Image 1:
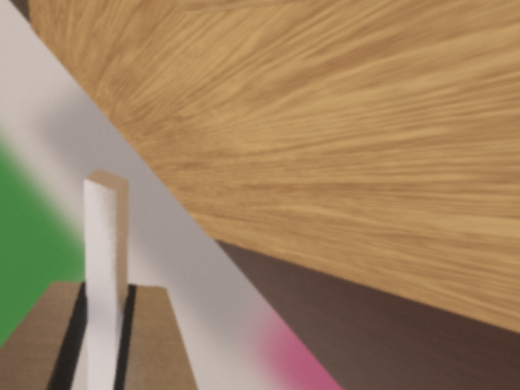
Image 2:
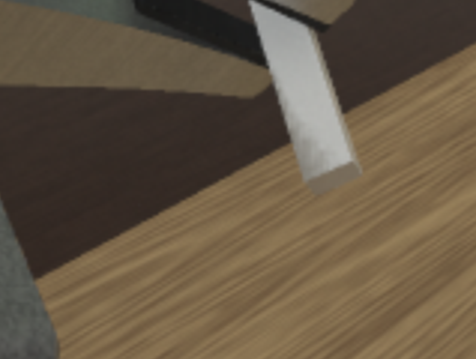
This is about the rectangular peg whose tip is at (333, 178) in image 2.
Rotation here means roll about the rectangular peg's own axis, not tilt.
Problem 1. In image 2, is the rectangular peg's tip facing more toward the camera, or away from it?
toward
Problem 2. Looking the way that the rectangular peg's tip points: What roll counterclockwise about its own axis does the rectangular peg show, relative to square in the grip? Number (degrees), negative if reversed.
26
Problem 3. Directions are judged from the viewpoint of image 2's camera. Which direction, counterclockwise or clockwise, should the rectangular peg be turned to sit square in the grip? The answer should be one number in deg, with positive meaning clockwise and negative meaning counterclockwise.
-26
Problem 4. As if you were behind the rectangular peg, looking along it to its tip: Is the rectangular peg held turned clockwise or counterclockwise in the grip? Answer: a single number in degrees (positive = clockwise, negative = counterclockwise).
-26
